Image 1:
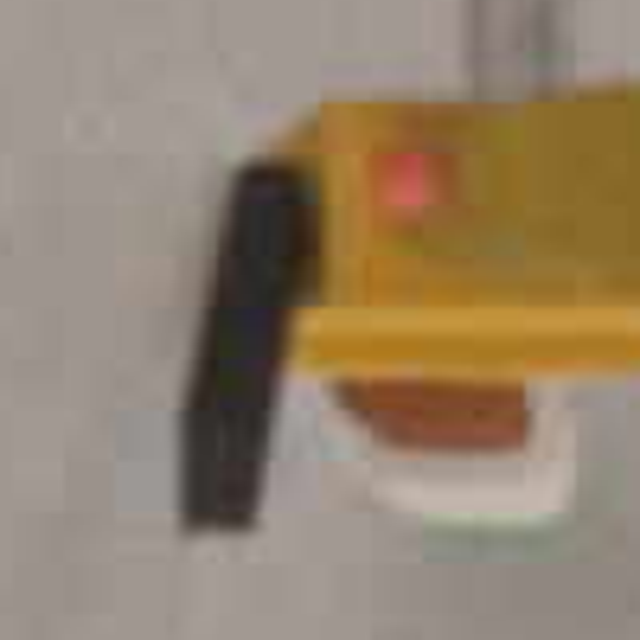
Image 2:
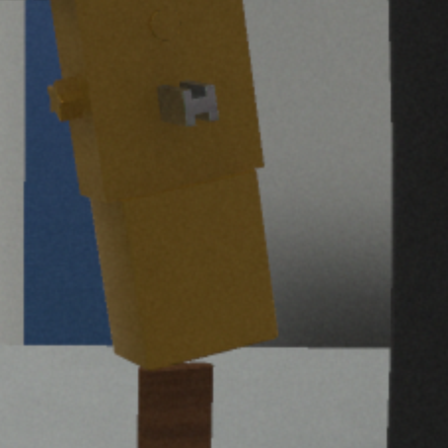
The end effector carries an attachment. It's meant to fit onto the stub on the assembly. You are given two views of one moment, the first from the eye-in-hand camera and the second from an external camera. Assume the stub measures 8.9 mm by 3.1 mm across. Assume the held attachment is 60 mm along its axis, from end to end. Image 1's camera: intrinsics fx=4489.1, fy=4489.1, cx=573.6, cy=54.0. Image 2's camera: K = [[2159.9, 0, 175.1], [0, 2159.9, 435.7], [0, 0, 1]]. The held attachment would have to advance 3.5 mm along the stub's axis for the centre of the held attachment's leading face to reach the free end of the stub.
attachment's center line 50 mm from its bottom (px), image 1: (622, 193)
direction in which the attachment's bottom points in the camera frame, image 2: [0.14, 0.94, 0.30]
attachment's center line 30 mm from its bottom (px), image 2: (157, 75)
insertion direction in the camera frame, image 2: [-0.02, 0.97, 0.26]
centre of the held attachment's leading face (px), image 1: (424, 265)
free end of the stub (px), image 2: (176, 366)
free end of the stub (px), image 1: (426, 384)
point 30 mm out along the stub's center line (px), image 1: (401, 345)
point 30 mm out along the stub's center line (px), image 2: (182, 98)
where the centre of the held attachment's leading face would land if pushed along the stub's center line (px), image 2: (195, 377)
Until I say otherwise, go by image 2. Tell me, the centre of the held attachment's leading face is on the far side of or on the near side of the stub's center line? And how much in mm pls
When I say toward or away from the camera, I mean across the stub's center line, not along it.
near side, 5 mm
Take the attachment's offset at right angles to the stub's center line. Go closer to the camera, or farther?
Farther.
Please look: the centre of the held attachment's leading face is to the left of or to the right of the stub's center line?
right
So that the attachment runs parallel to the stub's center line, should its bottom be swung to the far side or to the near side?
near side
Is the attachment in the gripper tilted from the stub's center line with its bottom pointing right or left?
right
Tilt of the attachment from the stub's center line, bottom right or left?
right
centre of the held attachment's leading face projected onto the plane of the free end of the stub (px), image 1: (427, 271)
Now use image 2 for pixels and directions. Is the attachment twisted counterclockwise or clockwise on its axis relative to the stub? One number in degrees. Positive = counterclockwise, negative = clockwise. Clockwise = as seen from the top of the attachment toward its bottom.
+2
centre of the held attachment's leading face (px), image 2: (196, 346)
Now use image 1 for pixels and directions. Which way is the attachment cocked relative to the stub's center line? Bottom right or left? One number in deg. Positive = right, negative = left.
-10
